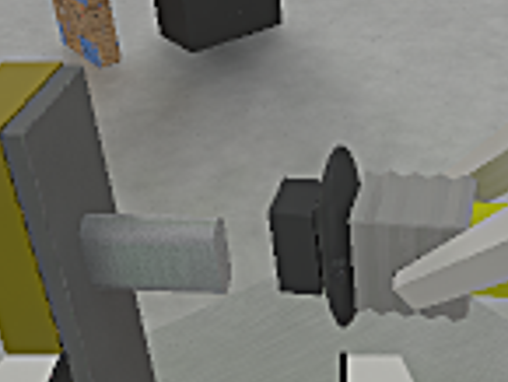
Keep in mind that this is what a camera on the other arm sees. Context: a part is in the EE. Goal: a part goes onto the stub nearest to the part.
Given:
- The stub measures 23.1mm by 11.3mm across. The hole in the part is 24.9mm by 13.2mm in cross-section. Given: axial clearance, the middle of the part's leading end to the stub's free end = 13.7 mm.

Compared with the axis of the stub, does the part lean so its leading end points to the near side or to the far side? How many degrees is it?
Far side, 3 degrees
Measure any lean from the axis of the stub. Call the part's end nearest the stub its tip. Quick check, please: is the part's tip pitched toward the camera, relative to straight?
No
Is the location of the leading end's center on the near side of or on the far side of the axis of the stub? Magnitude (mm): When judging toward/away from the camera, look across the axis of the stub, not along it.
Can't tell exactly from this view: somewhere between 2 mm to the far side and 17 mm to the far side. I'd look again from closer, or from another side.
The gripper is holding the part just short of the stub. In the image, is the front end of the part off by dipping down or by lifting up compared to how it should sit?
up
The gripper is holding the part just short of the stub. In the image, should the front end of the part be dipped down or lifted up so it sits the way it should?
down
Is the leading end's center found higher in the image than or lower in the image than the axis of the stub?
Higher
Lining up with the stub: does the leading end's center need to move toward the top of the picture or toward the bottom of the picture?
Down
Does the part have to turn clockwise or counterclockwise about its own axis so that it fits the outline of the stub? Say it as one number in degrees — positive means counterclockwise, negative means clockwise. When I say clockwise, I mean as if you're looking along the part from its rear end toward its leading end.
-4
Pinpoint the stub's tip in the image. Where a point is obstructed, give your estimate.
[222, 256]
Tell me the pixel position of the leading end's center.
[281, 235]
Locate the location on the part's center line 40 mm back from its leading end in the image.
[421, 245]
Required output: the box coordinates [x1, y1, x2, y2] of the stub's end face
[213, 217, 230, 294]
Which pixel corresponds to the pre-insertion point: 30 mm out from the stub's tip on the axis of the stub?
[329, 260]
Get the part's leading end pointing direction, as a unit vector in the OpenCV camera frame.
[-0.97, -0.08, 0.22]
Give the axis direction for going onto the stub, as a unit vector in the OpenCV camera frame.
[-0.98, -0.04, 0.17]
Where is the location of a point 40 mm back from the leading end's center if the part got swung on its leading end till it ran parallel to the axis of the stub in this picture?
[422, 240]
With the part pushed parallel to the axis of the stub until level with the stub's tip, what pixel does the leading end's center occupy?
[234, 234]
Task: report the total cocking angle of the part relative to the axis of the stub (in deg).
4 degrees
